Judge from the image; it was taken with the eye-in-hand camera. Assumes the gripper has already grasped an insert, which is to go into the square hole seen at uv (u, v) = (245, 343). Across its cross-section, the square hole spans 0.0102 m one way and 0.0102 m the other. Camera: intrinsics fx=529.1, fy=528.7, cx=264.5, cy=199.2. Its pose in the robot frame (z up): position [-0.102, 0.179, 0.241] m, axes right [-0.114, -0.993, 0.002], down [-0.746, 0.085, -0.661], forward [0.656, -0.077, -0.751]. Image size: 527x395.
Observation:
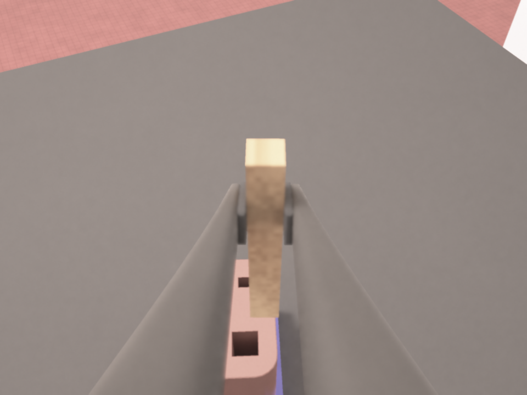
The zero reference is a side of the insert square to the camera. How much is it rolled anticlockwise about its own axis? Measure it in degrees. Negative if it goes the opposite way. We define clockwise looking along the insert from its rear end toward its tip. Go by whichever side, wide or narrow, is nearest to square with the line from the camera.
0

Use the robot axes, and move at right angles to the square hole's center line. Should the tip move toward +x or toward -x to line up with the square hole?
+x

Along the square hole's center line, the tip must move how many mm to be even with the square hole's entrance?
40.3 mm

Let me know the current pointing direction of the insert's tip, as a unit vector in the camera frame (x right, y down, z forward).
[-0.01, 0.67, 0.74]

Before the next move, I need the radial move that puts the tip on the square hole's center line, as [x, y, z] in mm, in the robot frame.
[7.5, 6.6, 0.0]

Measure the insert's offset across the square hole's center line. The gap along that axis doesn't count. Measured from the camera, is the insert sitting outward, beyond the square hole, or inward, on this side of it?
Inward

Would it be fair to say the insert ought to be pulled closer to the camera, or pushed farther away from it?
pushed

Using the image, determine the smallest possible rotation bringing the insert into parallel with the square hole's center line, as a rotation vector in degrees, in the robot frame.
[0, -1, 0]

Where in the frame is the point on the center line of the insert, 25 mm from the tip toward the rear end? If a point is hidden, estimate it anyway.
(264, 260)

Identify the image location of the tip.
(264, 305)

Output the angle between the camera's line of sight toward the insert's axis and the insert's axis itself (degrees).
31

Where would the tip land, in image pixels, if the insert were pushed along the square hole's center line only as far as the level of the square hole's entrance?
(264, 359)
